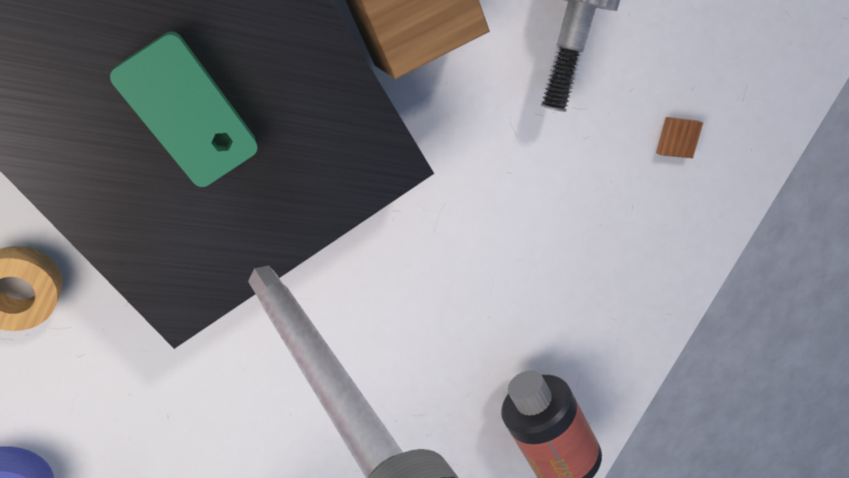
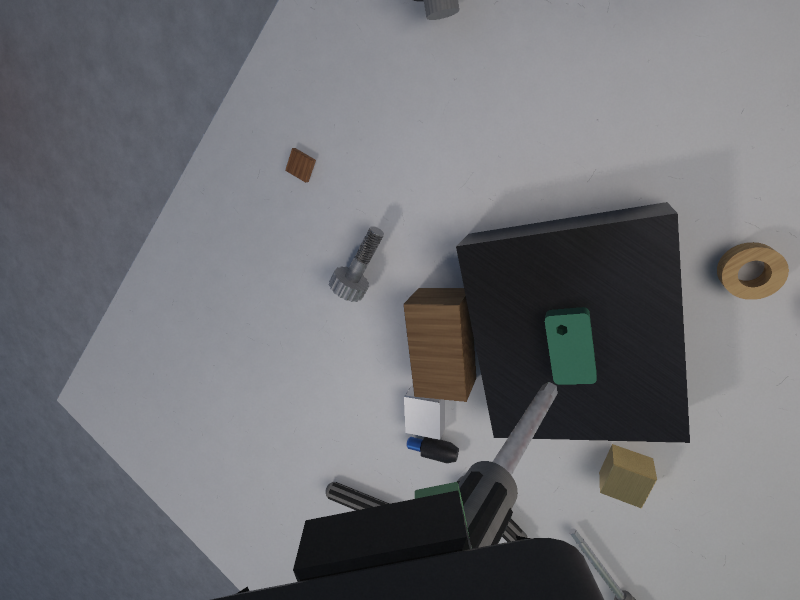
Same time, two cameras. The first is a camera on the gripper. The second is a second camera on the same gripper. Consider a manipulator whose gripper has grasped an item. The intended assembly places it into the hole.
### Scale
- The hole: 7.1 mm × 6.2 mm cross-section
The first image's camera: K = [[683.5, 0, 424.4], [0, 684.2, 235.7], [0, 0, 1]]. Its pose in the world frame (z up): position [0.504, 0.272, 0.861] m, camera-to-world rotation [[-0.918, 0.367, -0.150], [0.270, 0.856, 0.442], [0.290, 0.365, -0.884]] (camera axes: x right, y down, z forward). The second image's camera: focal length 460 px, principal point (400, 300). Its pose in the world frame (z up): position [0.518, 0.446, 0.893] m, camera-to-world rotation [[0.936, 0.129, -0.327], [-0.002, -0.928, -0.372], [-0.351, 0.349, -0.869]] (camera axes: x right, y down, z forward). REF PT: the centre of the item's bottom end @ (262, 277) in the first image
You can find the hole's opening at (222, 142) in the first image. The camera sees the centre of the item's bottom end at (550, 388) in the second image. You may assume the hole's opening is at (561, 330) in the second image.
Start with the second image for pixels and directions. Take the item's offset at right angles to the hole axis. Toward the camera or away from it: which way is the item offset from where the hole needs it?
Toward
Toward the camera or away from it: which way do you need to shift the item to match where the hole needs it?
Away
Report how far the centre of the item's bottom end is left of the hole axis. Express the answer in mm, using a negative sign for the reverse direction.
2.1
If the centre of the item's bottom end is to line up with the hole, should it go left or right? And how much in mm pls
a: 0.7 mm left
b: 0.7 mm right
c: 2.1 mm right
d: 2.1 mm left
c
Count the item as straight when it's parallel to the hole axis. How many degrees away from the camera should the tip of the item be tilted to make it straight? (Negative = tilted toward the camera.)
-6.2°
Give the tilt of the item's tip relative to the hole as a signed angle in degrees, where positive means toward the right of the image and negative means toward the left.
+9.8°
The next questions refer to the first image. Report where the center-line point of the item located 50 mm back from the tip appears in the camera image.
(344, 403)
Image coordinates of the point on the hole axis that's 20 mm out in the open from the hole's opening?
(223, 158)
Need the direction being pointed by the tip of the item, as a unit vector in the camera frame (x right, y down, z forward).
[-0.47, -0.38, 0.79]
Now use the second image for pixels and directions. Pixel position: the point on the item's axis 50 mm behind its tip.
(514, 447)
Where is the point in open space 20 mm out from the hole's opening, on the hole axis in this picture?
(560, 344)
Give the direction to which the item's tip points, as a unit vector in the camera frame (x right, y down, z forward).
[0.51, -0.22, 0.83]
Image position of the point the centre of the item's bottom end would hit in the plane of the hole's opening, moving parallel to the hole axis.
(560, 311)
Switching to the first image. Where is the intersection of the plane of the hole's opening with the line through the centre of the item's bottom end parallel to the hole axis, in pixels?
(241, 170)
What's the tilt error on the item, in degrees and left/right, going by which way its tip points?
11.1° left
